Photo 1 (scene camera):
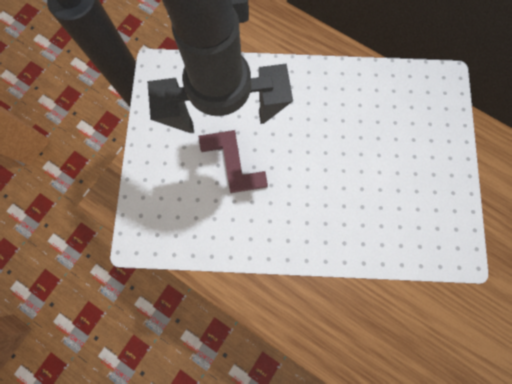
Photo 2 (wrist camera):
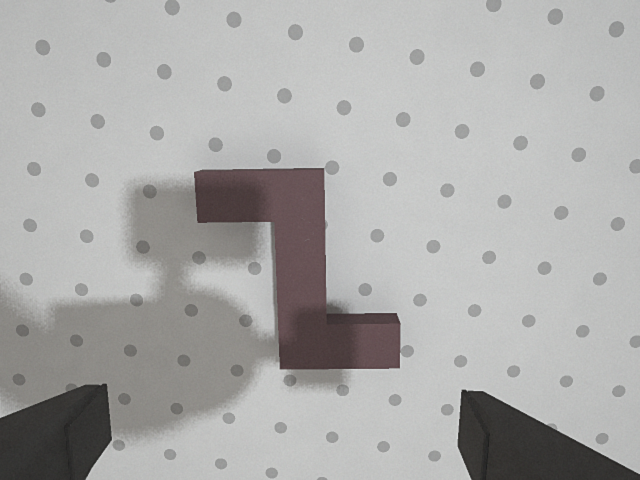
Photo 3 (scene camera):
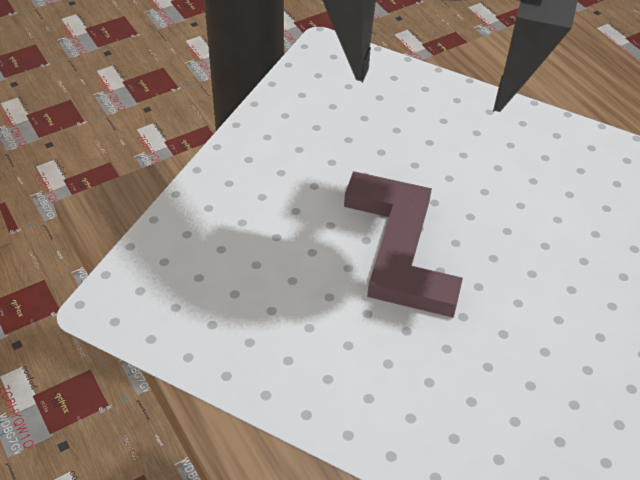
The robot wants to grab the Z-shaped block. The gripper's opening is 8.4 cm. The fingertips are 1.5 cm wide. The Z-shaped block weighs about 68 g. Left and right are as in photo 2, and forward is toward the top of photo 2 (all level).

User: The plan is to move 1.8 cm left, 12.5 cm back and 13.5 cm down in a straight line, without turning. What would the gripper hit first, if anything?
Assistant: Nothing
